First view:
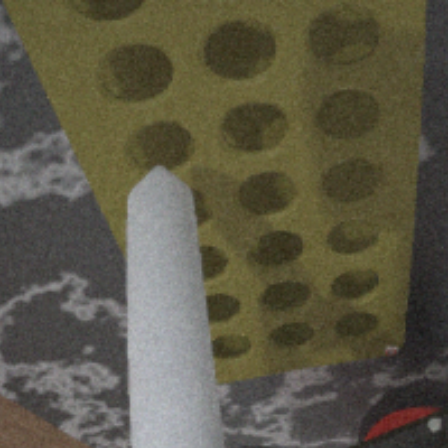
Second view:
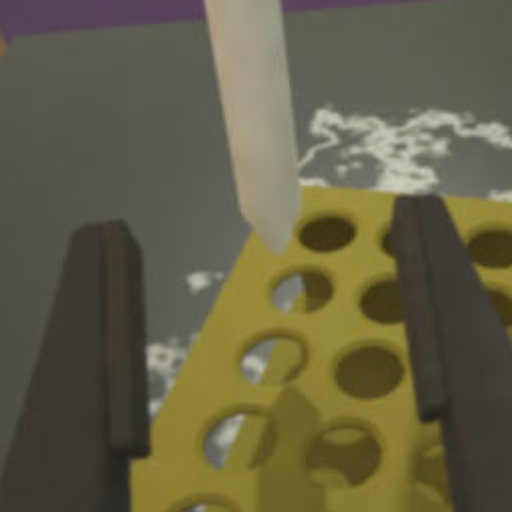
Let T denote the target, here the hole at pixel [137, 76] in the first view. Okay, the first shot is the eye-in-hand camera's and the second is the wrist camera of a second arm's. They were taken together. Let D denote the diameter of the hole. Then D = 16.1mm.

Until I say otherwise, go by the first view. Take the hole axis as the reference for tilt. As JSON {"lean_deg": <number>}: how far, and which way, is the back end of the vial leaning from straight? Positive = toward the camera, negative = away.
{"lean_deg": 6}
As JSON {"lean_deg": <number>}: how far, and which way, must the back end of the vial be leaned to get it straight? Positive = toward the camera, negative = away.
{"lean_deg": -6}
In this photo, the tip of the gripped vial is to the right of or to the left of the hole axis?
right
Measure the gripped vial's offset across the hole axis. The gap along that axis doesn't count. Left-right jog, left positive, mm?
4.9 mm
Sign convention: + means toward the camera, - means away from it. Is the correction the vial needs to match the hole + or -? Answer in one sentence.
The correction is +.
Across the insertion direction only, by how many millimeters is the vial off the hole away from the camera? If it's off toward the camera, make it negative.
+10.8 mm
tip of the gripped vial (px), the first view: (159, 172)
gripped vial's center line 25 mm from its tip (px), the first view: (162, 243)
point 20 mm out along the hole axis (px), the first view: (135, 122)
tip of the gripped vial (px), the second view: (278, 250)
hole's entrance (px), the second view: (302, 288)
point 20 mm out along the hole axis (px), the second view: (288, 228)
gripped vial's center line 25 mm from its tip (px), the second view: (263, 150)
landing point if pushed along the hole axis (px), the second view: (295, 322)
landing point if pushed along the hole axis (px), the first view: (158, 113)
